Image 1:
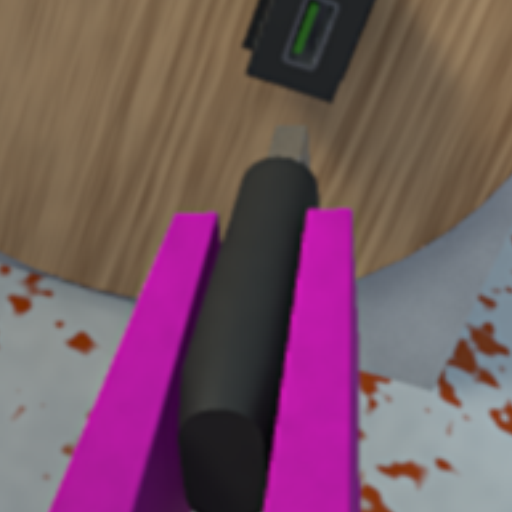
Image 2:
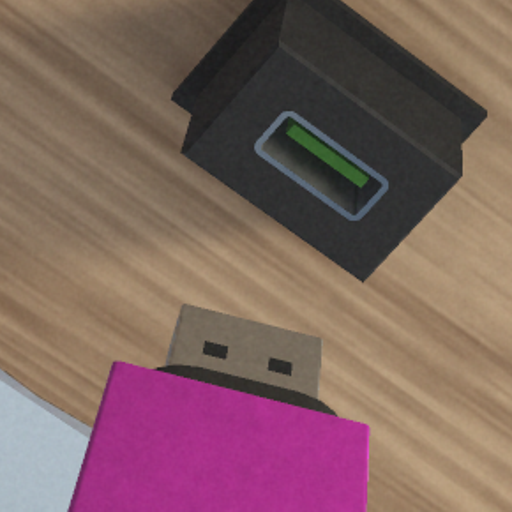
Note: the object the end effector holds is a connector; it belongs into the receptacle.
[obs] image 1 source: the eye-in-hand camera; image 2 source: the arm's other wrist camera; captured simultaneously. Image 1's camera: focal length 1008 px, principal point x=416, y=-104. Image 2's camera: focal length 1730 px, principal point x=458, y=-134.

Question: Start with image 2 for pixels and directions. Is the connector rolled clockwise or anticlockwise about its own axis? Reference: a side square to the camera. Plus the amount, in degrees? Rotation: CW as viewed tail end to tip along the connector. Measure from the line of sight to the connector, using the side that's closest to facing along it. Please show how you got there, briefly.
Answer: Across its tip, its midline runs from x=175, y=324 to x=316, y=359
Square to the camera, that would run from x=173, y=332 to x=318, y=351
So it's rolled about 8° clockwise
So: 8 degrees clockwise
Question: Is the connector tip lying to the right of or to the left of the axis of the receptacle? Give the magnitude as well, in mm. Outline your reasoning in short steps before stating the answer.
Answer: Tip at x=246, y=342, receptacle at x=321, y=166
Gap along the axis ≈ 32.1 mm
Pushed straight in, it lands at x=279, y=157
Its miss has a component of 43.0 px to the left
Scale that way ≈ 10.0 px/mm
Offset = 43.0 / 10.0 = 4.3 mm
So: 4.3 mm left
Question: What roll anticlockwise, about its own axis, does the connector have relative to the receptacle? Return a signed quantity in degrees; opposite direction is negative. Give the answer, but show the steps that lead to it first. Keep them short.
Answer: Across its tip, its midline runs from x=175, y=324 to x=316, y=359
Matched to the receptacle, that would run from x=188, y=302 to x=303, y=381
So it's rolled about 22° anticlockwise
So: 22
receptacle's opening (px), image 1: x=310, y=32
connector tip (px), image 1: x=294, y=162
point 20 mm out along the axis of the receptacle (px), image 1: x=299, y=91
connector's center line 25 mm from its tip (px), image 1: x=266, y=281
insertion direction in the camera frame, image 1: [-0.01, -0.32, 0.95]
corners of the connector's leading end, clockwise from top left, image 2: x=182, y=301, x=324, y=337, x=309, y=382, x=168, y=347
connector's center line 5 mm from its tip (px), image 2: x=241, y=377
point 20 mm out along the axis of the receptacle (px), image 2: x=307, y=273
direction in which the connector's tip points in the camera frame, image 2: [-0.03, -0.29, 0.96]
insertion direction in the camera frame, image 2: [-0.01, -0.32, 0.95]
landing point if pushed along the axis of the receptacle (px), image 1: x=313, y=55
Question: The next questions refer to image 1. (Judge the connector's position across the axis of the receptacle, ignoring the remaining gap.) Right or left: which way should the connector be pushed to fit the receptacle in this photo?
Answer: It should be pushed to the left.
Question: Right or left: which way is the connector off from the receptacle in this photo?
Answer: It's off to the right.
